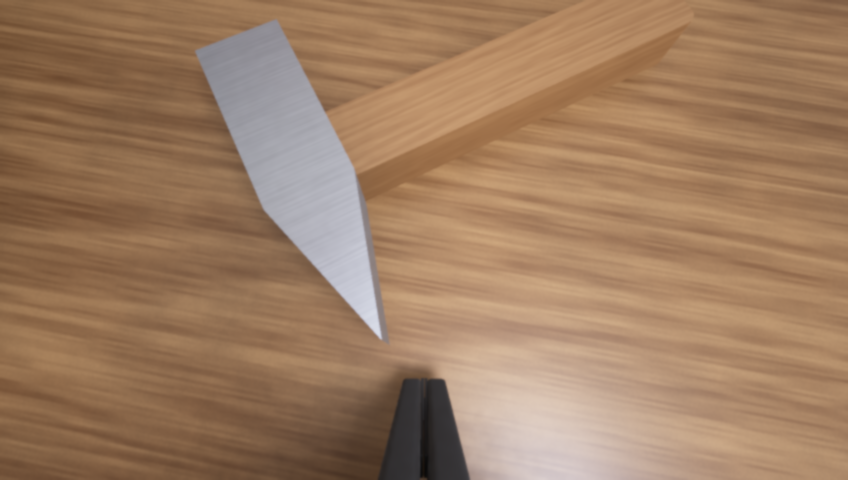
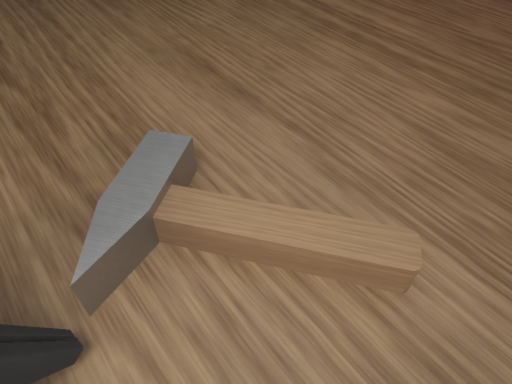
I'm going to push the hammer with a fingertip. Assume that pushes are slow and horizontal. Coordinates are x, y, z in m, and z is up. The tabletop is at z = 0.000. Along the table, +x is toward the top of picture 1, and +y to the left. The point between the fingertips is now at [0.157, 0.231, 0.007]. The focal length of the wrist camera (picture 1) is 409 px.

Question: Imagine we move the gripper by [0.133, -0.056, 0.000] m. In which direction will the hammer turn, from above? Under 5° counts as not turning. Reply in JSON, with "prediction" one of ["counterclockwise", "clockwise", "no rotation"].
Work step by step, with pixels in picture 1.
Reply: The push goes from [424, 388] to [554, 58].
In picture 1, it goes mostly up.
The center of mass is at [317, 155]. Projected to the push's height, it's at [322, 166].
The push's line passes right of the center of mass.
Pushing up, right of the center of mass, turns it counterclockwise.
Answer: {"prediction": "counterclockwise"}

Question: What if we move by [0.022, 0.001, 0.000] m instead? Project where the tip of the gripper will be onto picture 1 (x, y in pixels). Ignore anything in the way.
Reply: [420, 319]

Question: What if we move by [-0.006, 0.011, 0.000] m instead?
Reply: [389, 409]
